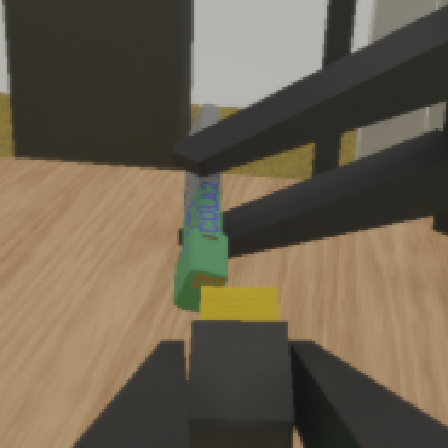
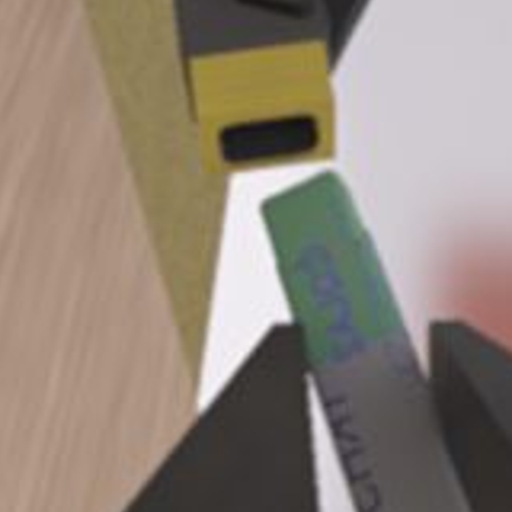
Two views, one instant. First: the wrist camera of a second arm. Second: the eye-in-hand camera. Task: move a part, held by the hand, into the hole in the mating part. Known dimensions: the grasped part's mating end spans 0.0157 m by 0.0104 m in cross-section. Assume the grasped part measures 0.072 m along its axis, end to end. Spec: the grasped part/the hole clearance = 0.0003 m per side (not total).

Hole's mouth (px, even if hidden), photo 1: [239, 324]
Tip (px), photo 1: [200, 292]
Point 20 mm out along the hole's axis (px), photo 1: [239, 275]
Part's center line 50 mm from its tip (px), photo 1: [202, 169]
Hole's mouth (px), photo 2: [269, 139]
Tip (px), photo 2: [303, 195]
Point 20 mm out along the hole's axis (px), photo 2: [285, 237]
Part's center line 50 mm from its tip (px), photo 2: [394, 455]
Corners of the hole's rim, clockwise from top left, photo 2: [219, 127], [314, 113], [316, 151], [225, 164]
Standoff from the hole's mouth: 6.4 mm
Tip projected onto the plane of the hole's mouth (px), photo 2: [297, 166]
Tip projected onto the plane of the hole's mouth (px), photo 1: [199, 308]
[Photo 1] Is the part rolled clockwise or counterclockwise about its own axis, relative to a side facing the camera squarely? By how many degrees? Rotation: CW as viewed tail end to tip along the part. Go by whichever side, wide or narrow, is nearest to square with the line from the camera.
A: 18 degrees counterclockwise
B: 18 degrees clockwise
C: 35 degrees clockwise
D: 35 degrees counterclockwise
A
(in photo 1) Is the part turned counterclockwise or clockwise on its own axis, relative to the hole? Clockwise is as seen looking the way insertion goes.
Counterclockwise
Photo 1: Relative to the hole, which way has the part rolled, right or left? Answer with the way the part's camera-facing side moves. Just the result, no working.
Right
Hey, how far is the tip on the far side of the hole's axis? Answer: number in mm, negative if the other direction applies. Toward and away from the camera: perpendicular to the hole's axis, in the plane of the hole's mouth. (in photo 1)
-4.5
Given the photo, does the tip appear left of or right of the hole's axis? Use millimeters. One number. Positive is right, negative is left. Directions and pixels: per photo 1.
-9.9
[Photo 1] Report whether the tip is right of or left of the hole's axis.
Left
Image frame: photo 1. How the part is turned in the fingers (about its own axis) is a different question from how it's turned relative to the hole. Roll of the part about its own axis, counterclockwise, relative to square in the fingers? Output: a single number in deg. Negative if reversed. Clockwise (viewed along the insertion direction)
21
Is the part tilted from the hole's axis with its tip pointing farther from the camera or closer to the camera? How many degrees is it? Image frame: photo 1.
Farther, 8 degrees
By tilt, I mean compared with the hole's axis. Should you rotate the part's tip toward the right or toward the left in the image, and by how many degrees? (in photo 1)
Toward the left, 2°
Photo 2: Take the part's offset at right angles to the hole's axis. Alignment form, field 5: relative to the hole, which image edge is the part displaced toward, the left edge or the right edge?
Right edge
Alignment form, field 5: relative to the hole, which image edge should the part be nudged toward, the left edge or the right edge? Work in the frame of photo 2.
Left edge
